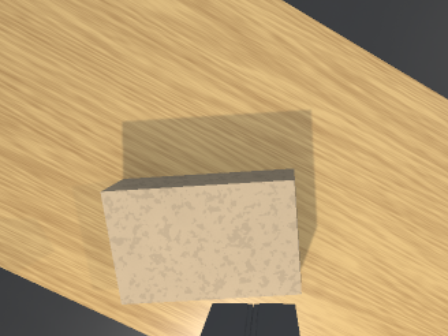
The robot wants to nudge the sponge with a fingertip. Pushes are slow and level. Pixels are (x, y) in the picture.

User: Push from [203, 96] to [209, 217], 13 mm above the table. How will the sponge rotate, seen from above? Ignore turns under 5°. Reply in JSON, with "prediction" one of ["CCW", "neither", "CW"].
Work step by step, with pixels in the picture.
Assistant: In the picture, it goes mostly down.
The center of mass is at [209, 234].
The push's line passes through the center of mass.
Pushing down, through the center of mass, slides it with almost no turn.
Answer: {"prediction": "neither"}
